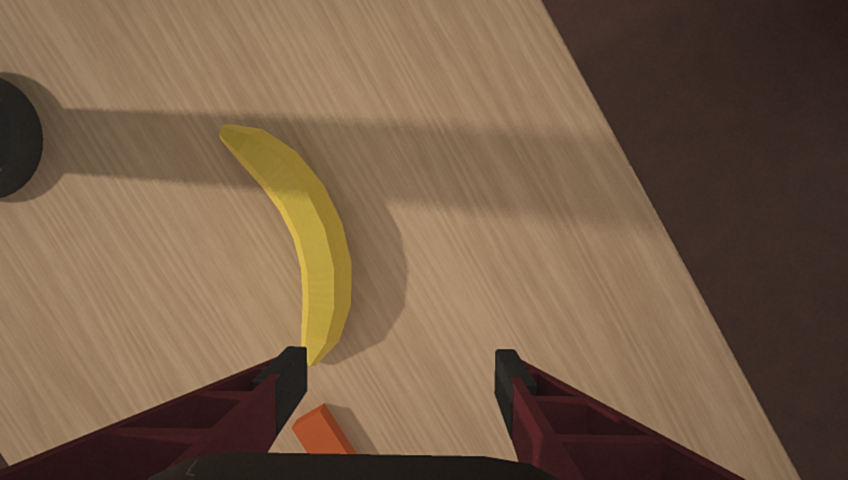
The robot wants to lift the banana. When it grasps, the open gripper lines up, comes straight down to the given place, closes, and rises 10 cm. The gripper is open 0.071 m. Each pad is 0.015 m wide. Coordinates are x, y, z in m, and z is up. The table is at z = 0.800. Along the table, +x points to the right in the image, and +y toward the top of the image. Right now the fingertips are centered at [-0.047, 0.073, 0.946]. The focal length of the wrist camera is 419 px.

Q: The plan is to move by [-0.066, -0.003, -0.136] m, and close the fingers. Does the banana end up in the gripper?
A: Yes.

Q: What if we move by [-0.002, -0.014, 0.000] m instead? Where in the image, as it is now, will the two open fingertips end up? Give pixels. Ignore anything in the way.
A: [303, 406] and [488, 408]

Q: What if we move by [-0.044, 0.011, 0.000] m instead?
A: [192, 340] and [379, 342]
